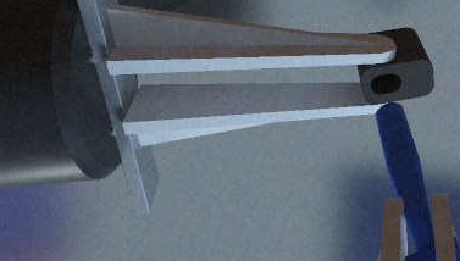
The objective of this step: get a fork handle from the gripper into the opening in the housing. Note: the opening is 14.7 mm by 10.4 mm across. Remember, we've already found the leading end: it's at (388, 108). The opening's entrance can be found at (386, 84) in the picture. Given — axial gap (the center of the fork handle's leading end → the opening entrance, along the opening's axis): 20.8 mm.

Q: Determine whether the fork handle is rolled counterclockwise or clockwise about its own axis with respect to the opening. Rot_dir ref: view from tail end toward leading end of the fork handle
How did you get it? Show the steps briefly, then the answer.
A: Across its leading end, its midline runs from (380, 111) to (396, 104)
Matched to the opening, that would run from (379, 109) to (396, 106)
So it's rolled about 14° counterclockwise
Answer: Counterclockwise
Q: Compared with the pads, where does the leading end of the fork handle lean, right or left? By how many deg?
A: 10 degrees left
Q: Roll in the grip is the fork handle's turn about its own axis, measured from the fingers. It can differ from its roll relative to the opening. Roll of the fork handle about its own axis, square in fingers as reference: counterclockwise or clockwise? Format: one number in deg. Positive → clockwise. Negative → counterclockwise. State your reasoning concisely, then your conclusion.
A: Across its leading end, its midline runs from (380, 111) to (396, 104)
Square in the fingers, that would run from (379, 109) to (396, 106)
So it's rolled about 14° counterclockwise
Answer: -14
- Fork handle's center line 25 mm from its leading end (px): (397, 142)
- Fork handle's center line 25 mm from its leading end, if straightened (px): (397, 142)
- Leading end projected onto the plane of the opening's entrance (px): (381, 84)
